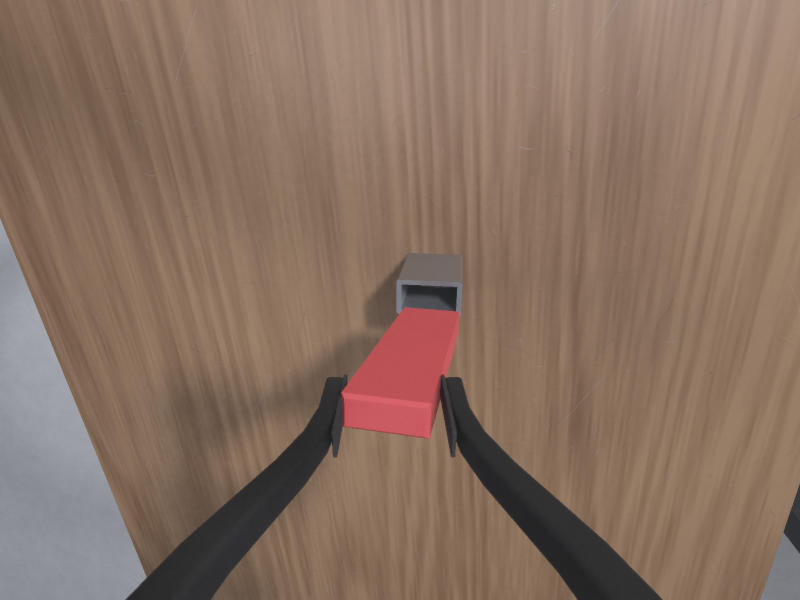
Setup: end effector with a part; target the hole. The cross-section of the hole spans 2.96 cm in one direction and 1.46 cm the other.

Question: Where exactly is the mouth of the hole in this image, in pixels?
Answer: (428, 298)
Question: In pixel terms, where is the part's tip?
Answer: (431, 320)
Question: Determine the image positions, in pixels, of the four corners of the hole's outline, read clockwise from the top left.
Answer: (401, 284), (457, 286), (455, 312), (401, 309)
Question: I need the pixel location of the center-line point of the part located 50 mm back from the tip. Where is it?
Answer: (412, 359)
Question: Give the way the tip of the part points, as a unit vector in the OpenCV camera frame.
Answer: [0.22, -0.27, 0.94]
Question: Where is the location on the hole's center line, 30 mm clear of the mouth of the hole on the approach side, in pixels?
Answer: (424, 321)
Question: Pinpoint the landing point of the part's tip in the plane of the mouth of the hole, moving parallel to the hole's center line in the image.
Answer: (434, 299)
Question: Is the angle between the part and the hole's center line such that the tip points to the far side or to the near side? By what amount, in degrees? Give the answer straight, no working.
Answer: far side, 6 deg
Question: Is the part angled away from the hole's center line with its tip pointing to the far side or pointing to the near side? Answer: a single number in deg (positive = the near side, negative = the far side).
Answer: -6
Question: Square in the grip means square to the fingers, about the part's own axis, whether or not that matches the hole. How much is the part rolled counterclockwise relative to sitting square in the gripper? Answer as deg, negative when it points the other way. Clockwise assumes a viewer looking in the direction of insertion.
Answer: -1
